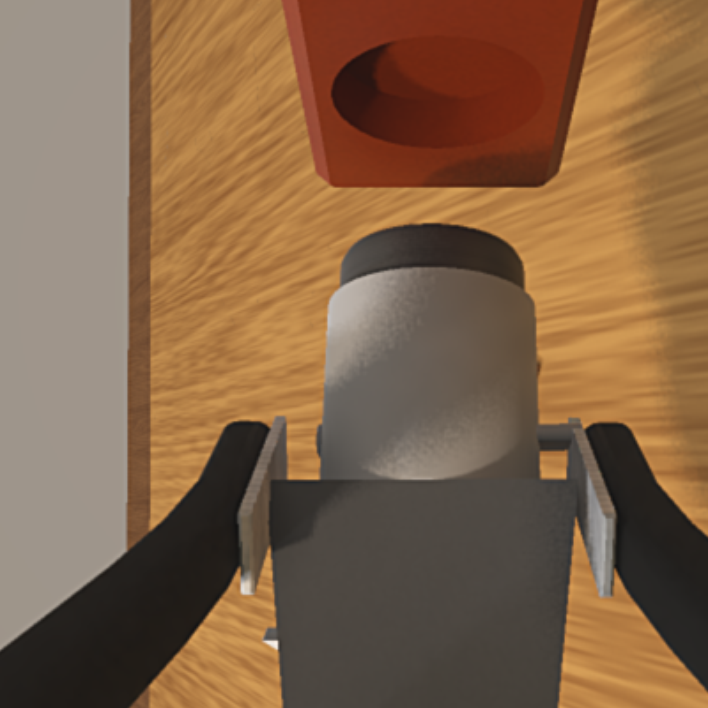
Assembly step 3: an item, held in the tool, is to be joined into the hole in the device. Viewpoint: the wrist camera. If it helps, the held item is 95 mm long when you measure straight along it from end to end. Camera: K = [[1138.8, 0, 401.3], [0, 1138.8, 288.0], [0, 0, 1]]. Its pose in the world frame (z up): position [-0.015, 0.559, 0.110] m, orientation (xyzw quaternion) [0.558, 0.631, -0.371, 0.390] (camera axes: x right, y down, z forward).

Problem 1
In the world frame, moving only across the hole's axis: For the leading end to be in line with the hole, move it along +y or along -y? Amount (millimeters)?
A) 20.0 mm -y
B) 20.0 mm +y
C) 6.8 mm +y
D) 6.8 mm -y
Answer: B
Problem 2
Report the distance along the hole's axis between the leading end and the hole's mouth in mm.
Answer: 9.6 mm
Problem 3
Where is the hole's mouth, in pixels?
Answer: (437, 96)
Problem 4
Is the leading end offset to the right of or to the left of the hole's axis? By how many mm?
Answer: Left, 0.7 mm
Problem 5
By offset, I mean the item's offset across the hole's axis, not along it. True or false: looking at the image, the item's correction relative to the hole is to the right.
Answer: True
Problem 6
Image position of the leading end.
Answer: (432, 263)
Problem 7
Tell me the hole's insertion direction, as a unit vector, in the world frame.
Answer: [-0.90, -0.42, -0.13]
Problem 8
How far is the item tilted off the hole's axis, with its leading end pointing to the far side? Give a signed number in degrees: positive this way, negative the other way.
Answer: 2
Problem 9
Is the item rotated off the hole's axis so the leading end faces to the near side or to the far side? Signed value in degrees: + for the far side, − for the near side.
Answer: 2
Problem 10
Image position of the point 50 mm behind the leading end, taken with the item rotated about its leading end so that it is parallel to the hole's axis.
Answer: (432, 672)
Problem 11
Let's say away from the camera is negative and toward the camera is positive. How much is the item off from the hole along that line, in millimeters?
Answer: -24.9 mm
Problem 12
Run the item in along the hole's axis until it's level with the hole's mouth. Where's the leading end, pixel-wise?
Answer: (432, 196)
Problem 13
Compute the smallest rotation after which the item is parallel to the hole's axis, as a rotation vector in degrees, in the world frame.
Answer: [0, 2, -2]
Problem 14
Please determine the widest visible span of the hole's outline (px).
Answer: 213 px
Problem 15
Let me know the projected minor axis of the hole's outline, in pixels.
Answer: 112 px
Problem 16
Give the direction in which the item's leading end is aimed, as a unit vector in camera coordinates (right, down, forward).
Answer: [0.02, -0.91, 0.41]
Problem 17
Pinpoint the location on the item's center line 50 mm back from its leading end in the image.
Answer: (427, 671)
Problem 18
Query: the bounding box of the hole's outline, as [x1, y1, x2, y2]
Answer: [331, 36, 544, 147]
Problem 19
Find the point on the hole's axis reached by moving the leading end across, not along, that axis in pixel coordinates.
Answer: (437, 173)
